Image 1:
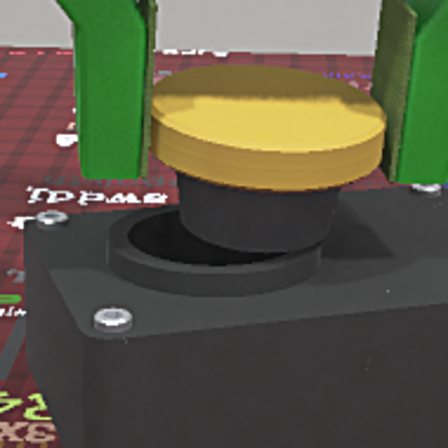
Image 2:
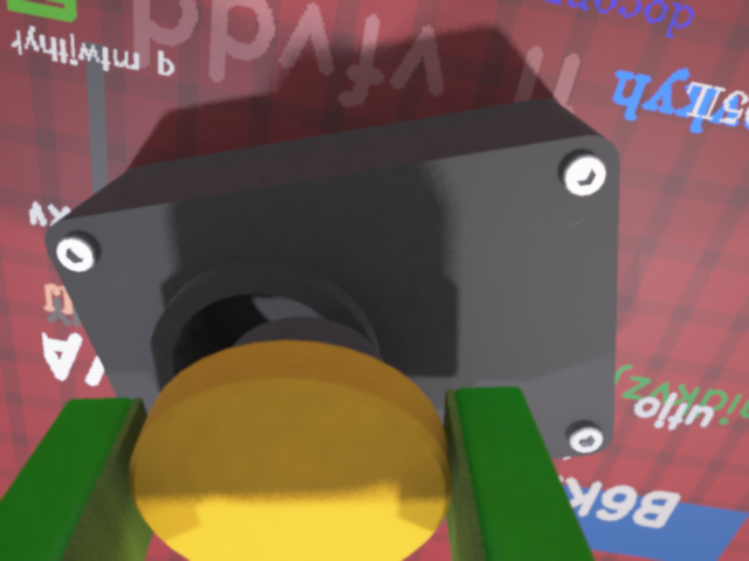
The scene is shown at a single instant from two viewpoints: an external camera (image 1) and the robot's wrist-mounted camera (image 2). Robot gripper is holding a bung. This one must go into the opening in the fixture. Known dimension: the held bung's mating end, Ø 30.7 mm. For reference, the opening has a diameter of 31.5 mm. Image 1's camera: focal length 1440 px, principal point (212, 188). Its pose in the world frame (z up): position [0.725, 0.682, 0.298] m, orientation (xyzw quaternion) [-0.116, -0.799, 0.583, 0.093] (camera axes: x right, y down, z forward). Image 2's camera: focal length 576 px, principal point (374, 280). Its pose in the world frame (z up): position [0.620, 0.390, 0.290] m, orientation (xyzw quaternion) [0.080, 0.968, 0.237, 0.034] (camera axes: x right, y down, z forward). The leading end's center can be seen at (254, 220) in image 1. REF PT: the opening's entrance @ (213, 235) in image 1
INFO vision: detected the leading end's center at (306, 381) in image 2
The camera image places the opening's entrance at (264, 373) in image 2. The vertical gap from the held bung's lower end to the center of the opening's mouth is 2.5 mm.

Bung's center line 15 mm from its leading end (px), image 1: (261, 144)
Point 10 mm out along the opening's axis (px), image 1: (214, 183)
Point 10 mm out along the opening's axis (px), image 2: (252, 412)
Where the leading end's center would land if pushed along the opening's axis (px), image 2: (308, 372)
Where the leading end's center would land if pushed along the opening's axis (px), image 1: (254, 233)

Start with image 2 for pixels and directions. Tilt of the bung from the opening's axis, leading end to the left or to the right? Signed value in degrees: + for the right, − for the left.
-4

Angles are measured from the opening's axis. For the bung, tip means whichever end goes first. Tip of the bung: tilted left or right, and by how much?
Left by 4°

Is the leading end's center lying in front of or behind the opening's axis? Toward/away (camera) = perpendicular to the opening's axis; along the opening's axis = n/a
In front

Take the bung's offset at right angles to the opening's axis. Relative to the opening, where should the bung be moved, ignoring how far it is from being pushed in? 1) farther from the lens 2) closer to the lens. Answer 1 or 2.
1

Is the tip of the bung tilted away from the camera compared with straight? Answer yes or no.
no

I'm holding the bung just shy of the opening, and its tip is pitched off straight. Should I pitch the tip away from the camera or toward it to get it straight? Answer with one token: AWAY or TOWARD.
AWAY

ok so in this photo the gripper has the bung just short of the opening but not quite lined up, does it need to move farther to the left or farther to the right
farther to the left

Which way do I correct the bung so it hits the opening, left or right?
left

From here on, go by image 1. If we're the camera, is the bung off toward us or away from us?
away from us

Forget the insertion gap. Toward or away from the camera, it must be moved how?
Toward the camera
